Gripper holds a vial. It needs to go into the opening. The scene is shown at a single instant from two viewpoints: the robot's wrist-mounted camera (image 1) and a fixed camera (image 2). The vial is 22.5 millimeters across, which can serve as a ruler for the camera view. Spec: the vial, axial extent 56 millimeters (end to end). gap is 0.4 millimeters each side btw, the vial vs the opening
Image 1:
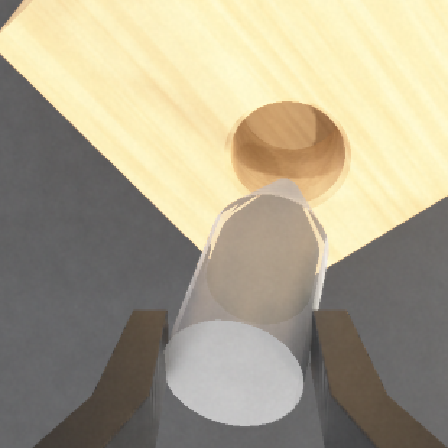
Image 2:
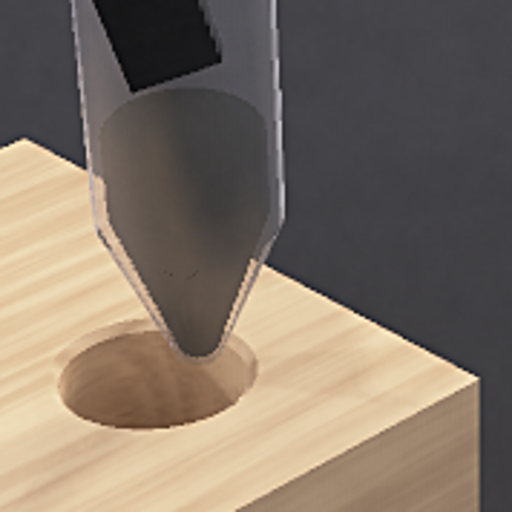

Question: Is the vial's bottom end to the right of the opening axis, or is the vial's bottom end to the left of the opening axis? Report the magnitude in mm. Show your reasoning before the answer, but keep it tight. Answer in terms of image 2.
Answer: Leading end at (199, 350), opening at (152, 371)
Gap along the axis ≈ 2.8 mm
Pushed straight in, it lands at (200, 370)
Its miss has a component of 47.7 px to the right
Scale that way ≈ 8.2 px/mm
Offset = 47.7 / 8.2 = 5.8 mm
Final answer: right, 5.8 mm

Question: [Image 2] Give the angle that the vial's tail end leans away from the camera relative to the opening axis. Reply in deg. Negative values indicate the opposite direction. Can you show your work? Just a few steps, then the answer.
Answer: If it were straight, the vial would be seen about 58° from end-on
It's seen about 53° from end-on
Its tail end leans 58 - 53 = 5° nearer to the camera, so its leading end points further from the camera
Final answer: -5
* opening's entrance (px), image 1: (287, 158)
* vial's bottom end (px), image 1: (285, 190)
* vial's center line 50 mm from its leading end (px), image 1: (238, 352)
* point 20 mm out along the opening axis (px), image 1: (282, 212)
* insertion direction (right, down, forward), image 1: [0.09, -0.67, 0.74]
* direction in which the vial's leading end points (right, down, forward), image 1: [0.19, -0.66, 0.73]
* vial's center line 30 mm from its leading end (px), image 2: (183, 142)
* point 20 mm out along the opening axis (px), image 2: (141, 228)
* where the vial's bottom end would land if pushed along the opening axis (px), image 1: (285, 183)
